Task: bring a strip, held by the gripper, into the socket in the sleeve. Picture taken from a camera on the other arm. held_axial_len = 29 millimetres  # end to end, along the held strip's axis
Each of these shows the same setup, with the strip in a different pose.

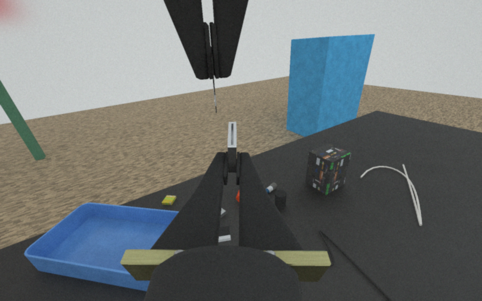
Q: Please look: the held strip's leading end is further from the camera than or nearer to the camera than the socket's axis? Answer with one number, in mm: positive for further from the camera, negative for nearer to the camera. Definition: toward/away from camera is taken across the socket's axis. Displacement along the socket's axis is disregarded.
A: -3.3

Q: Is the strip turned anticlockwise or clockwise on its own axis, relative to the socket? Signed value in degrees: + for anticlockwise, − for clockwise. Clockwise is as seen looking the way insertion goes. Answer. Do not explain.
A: +7

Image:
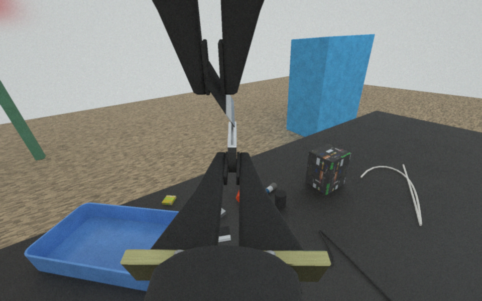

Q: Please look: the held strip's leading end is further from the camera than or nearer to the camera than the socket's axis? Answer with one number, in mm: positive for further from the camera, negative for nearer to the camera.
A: -7.7

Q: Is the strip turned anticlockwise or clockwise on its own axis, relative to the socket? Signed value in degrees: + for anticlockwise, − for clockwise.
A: 0

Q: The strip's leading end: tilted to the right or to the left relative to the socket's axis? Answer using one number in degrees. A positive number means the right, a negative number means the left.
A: +27

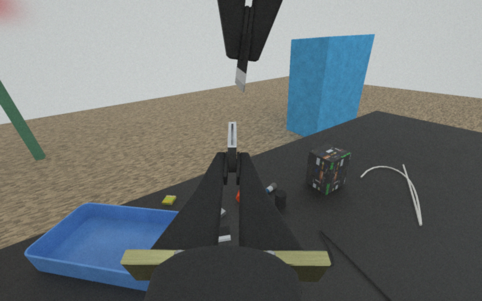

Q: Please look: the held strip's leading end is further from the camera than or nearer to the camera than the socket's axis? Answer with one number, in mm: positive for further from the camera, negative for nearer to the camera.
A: +4.9

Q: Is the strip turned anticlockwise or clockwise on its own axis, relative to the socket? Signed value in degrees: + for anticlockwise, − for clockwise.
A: +10

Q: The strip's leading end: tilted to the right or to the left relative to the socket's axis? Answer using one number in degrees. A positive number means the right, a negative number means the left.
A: -7
